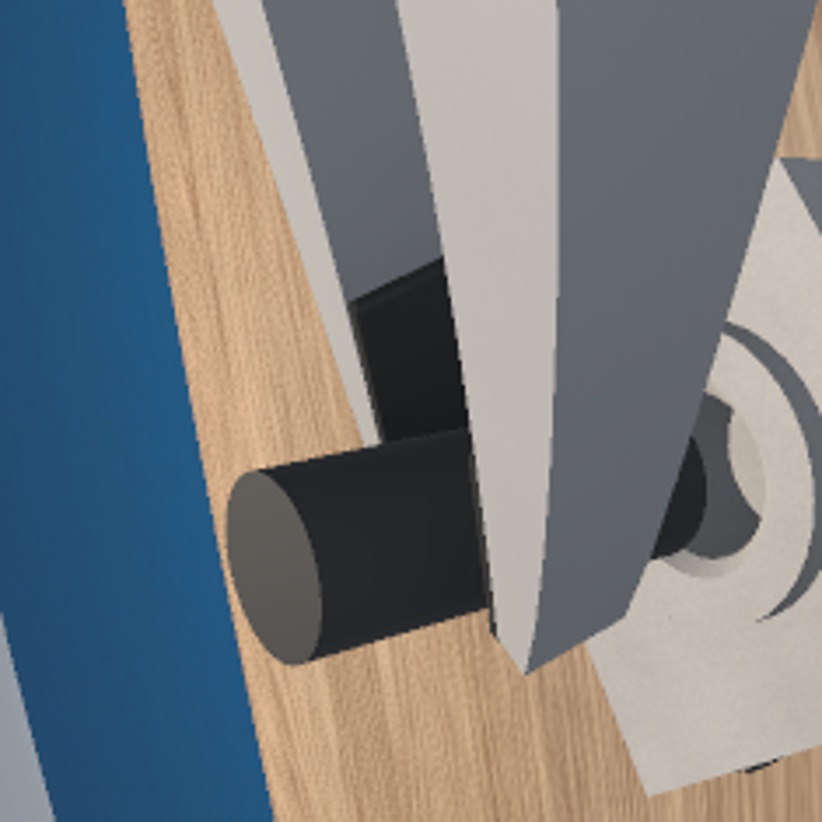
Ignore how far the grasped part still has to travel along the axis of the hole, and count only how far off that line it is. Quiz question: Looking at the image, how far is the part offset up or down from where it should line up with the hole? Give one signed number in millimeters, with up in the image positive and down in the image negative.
+1.2 mm
